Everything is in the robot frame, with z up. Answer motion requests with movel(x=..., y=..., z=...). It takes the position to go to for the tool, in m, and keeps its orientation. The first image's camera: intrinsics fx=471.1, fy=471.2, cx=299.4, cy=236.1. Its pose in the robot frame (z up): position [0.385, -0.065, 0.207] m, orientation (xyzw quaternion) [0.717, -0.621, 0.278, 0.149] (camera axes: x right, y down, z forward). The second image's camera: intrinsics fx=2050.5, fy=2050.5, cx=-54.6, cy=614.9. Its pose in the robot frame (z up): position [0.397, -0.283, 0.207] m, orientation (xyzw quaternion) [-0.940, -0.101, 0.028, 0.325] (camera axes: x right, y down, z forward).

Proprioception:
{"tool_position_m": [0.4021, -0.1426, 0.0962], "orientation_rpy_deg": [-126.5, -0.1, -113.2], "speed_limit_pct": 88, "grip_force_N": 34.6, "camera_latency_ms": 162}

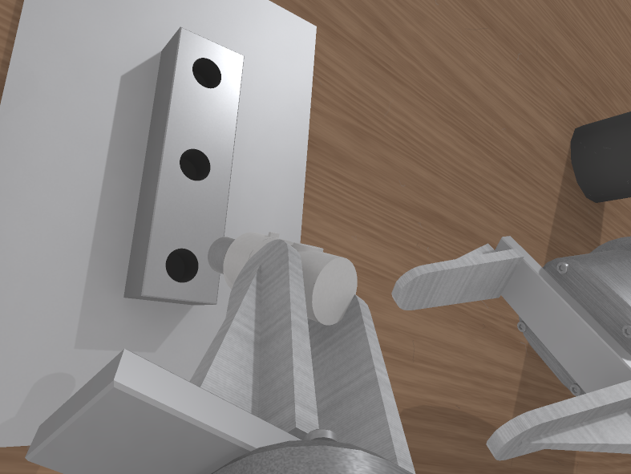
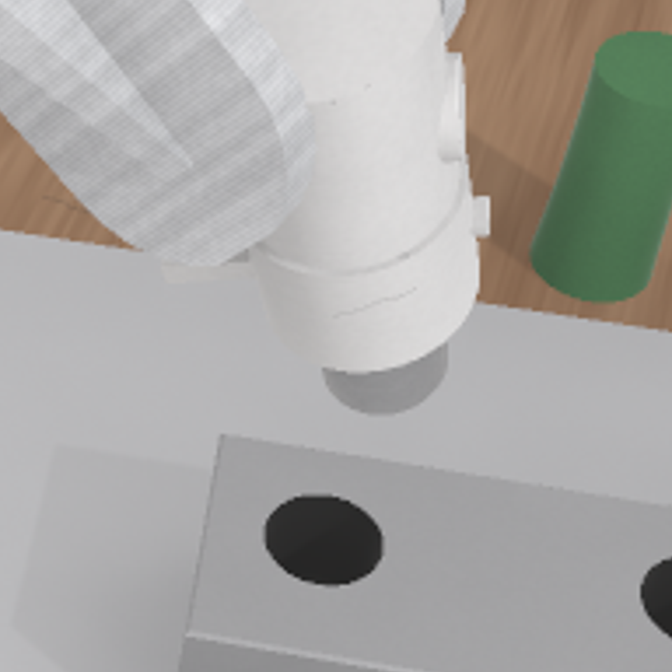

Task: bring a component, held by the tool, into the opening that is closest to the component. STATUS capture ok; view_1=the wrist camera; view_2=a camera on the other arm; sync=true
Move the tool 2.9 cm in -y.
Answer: movel(x=0.4021, y=-0.1716, z=0.0962)
